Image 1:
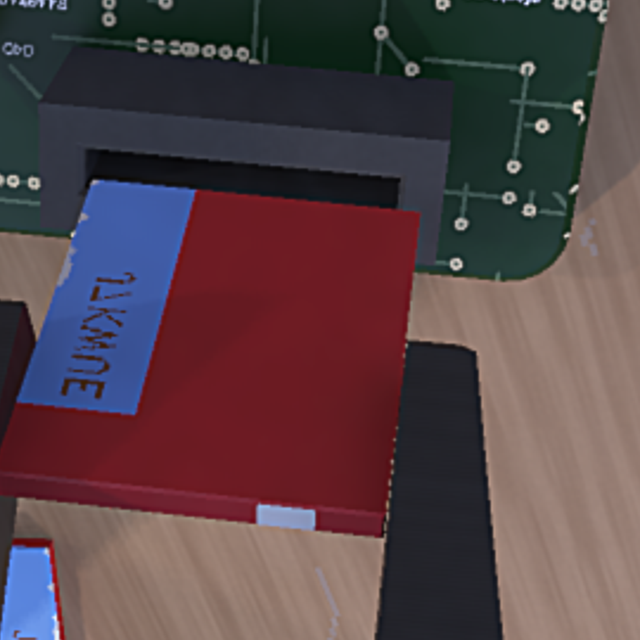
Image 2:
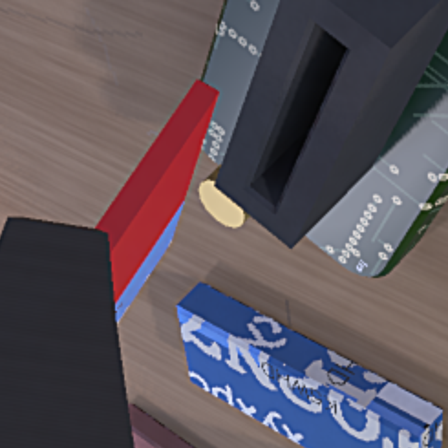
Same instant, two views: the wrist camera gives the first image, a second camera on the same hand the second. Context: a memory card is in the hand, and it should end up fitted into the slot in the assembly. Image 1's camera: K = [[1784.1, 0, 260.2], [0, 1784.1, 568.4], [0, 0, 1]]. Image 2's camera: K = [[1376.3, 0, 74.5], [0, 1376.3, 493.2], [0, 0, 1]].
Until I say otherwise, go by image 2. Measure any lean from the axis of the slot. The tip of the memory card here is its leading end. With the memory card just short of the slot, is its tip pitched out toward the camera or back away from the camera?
Back away from the camera

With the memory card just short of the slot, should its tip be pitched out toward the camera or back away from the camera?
Out toward the camera

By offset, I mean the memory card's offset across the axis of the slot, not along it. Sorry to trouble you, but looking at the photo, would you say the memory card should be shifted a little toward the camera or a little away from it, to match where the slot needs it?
away

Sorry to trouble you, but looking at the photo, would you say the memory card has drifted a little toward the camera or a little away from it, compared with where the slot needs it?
toward

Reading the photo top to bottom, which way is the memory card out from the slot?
Toward the top

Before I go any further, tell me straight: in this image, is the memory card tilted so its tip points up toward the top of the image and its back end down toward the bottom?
Yes

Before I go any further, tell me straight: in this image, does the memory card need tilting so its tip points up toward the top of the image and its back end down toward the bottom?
No

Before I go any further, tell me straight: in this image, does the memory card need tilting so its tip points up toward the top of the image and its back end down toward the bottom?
No
